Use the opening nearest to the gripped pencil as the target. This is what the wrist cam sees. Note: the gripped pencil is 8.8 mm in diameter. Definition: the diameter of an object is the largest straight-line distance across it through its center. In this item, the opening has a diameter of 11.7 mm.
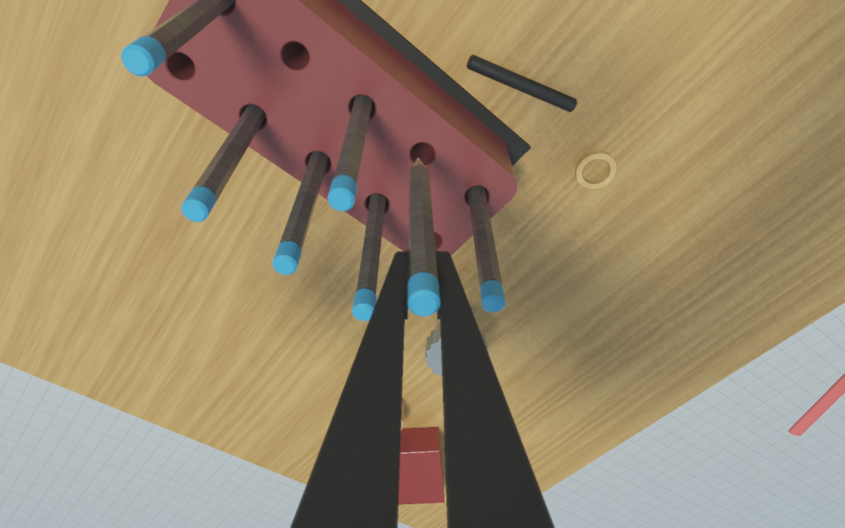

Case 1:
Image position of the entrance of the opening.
(422, 154)
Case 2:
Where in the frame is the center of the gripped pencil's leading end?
(418, 158)
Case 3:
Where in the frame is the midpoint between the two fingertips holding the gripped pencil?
(422, 255)
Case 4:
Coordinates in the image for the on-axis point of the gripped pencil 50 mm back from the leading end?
(420, 210)
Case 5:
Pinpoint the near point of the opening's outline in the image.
(422, 143)
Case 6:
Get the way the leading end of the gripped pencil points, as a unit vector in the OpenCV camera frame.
[-0.02, -0.52, 0.85]
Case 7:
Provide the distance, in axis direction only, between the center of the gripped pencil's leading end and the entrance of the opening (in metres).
0.0184 m
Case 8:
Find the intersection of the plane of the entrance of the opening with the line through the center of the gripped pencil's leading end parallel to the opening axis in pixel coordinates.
(418, 140)
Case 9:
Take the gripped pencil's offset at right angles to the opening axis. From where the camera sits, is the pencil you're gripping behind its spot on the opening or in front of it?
In front
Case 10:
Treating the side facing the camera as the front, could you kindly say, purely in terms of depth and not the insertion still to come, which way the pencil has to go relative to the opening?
Toward the back
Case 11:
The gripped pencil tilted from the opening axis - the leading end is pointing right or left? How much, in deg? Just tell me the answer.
left, 1°
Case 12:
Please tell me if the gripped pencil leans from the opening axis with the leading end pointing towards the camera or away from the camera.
away
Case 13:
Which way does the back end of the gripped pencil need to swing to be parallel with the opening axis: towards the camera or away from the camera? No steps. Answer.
away
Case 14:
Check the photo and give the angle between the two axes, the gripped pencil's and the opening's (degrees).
5°
